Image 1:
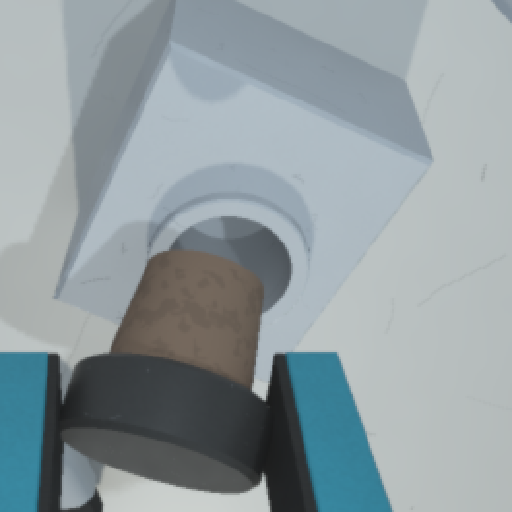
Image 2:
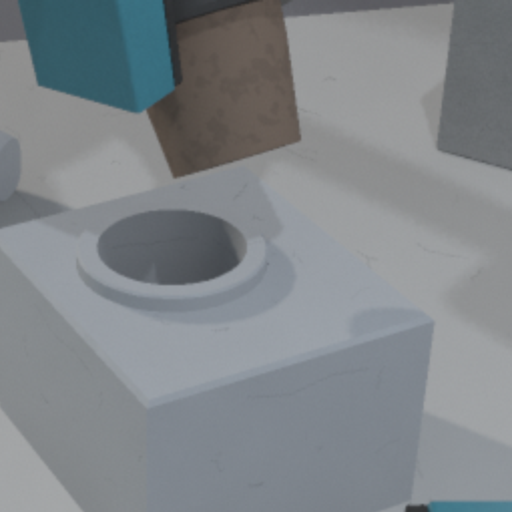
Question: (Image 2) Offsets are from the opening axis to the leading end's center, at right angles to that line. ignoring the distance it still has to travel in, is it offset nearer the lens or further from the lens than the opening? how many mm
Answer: nearer the lens, 2.2 mm

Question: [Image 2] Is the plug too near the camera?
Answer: Yes

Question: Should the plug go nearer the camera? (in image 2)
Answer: No

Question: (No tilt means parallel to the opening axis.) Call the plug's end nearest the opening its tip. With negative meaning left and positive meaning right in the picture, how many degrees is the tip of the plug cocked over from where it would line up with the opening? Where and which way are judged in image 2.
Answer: 17°

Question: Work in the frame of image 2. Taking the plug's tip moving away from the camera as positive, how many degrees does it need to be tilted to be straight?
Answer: 28°

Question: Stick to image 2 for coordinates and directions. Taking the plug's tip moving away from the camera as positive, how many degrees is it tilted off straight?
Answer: -28°

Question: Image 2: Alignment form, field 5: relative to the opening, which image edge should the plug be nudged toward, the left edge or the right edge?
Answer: Left edge
